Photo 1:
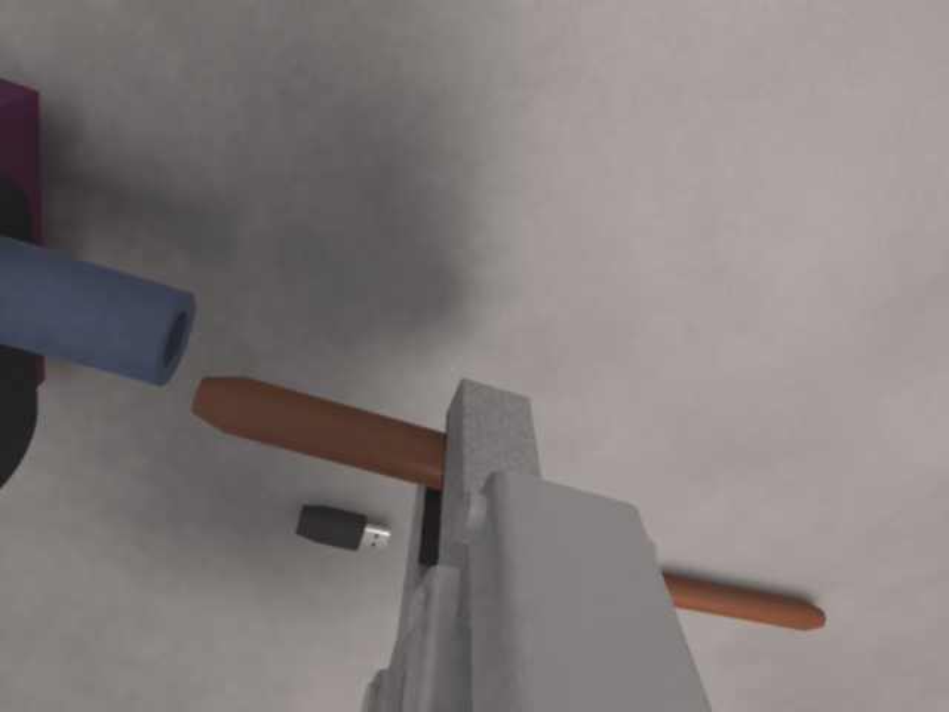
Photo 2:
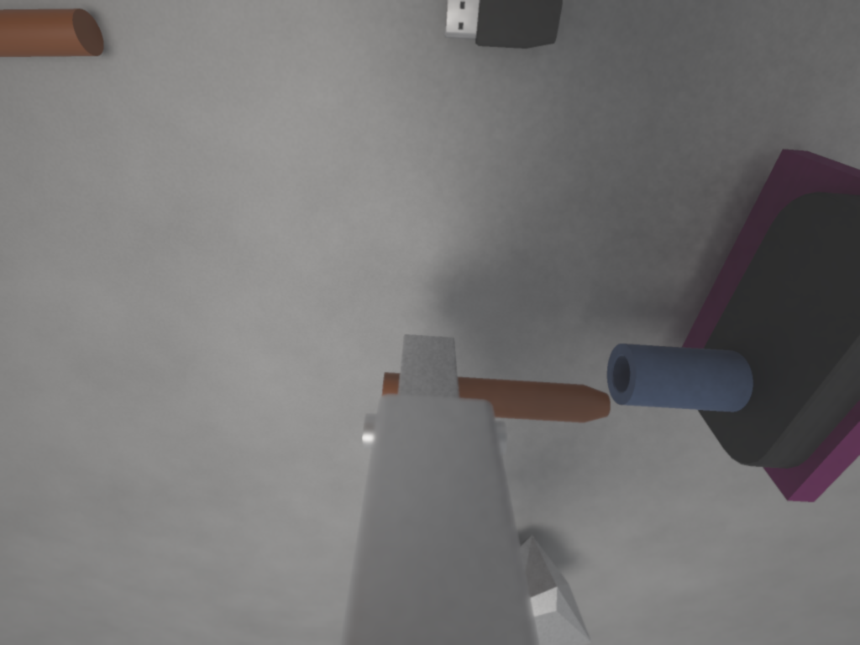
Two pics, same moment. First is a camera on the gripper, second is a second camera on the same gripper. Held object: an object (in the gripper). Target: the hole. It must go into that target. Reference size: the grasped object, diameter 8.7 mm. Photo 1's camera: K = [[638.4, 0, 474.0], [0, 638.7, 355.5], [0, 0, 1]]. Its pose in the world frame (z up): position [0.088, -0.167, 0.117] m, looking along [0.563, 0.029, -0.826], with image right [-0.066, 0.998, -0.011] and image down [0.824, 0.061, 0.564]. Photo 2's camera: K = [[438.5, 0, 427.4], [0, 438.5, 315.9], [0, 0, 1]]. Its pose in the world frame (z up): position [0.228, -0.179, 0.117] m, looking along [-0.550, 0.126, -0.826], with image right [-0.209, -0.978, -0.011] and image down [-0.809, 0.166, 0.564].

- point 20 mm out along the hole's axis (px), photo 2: (542,368)
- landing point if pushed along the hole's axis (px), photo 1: (145,380)

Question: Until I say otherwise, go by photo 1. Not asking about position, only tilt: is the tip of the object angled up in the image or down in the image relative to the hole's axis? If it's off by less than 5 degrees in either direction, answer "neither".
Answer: neither
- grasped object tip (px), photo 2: (605,404)
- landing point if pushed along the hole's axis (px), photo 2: (637,406)
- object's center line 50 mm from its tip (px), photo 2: (388,391)

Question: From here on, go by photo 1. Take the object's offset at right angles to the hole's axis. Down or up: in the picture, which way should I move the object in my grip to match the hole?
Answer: up

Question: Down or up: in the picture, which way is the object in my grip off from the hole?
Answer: down
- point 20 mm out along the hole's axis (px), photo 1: (302,375)

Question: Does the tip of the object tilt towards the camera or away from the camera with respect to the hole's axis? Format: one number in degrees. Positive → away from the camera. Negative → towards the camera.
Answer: 0.0

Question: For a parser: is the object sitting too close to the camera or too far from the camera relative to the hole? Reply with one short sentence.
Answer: It is too close to the camera.

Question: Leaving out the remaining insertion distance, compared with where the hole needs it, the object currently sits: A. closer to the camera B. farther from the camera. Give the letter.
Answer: A
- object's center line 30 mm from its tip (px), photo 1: (398,449)
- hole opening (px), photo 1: (176,339)
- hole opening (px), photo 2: (620,373)
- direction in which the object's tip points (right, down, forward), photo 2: [1.00, 0.07, 0.03]
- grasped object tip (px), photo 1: (199,395)
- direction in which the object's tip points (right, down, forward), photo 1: [-0.94, -0.29, -0.18]
